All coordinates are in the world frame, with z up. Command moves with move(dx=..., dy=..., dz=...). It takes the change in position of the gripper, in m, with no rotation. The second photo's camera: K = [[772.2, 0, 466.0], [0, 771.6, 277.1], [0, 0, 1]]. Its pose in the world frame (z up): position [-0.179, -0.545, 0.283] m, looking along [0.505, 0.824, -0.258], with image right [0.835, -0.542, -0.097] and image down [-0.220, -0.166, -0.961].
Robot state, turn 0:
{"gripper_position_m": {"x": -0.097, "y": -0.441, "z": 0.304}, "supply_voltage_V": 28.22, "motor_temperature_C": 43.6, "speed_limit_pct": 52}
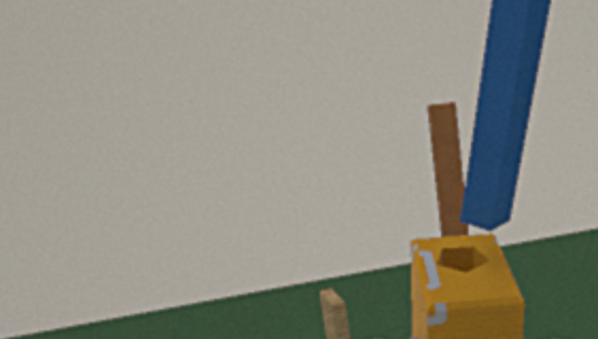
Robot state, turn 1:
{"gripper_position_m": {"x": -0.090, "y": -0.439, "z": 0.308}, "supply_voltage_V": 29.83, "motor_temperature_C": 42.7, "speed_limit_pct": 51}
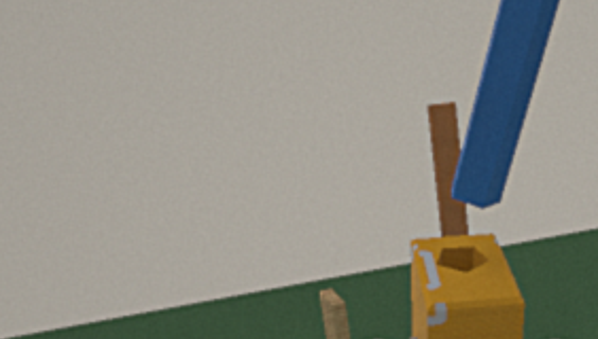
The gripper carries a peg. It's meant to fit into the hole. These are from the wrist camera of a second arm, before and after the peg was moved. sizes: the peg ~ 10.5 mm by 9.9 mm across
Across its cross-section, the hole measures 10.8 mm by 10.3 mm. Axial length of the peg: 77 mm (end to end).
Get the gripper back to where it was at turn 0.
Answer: move(dx=-0.007, dy=-0.002, dz=-0.004)
